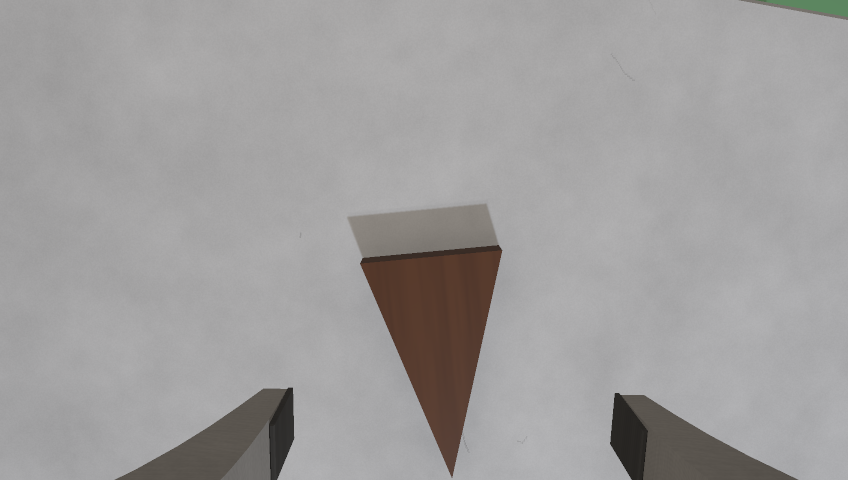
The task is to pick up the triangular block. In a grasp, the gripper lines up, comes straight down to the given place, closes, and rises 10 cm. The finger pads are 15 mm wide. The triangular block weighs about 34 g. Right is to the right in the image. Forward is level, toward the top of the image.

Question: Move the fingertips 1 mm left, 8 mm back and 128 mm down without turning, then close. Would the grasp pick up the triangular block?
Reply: No

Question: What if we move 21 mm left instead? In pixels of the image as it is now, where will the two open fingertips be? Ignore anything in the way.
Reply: (215, 413) and (533, 418)

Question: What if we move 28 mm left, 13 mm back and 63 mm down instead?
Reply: (259, 364) and (482, 368)

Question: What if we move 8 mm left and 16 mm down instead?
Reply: (280, 386) and (568, 391)

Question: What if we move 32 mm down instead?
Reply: (315, 365) and (578, 370)

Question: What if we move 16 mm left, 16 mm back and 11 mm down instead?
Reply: (250, 445) and (542, 450)

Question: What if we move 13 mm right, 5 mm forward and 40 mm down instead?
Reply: (358, 341) and (611, 346)
